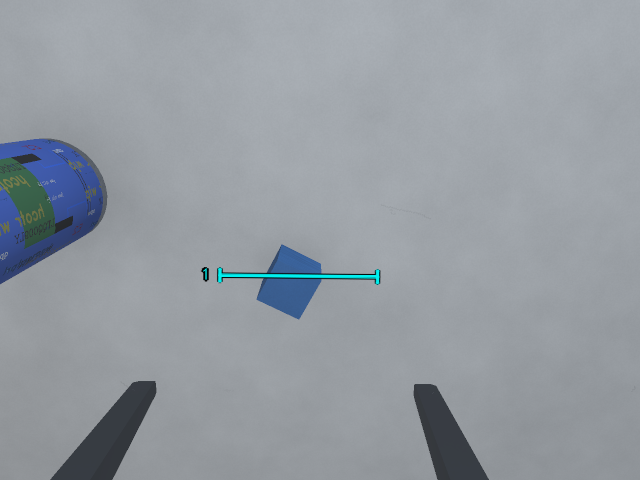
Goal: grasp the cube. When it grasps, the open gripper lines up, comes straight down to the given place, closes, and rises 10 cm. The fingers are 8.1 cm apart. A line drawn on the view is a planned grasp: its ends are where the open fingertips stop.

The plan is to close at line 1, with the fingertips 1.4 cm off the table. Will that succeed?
Yes.
